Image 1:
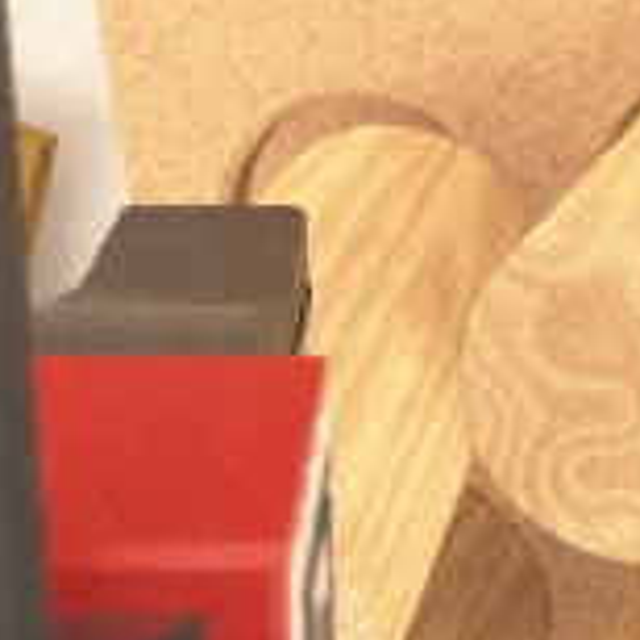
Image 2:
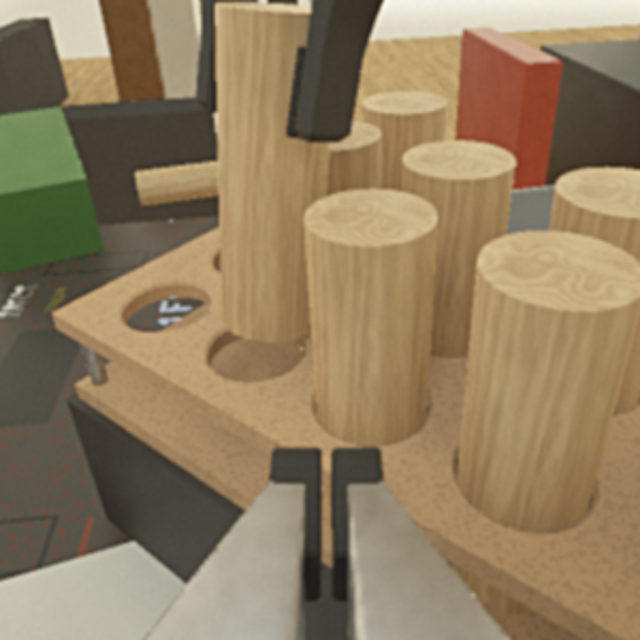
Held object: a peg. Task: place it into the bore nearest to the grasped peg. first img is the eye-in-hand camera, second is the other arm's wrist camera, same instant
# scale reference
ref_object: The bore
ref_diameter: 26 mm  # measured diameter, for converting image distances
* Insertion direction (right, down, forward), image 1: [0.26, -0.30, 0.92]
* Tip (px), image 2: [270, 315]
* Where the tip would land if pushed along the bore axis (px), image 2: [273, 337]
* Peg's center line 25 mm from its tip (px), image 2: [272, 226]
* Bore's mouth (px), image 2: [256, 347]
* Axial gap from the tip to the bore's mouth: 7.1 mm
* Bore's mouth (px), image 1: [357, 240]
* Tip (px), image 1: [393, 265]
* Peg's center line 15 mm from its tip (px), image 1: [361, 320]
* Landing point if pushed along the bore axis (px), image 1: [417, 244]
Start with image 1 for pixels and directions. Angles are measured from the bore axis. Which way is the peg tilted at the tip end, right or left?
Left
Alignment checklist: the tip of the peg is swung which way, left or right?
left
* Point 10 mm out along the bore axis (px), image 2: [252, 315]
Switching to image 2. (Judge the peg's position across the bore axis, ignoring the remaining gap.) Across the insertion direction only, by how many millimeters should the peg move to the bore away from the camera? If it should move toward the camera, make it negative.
-3.4 mm
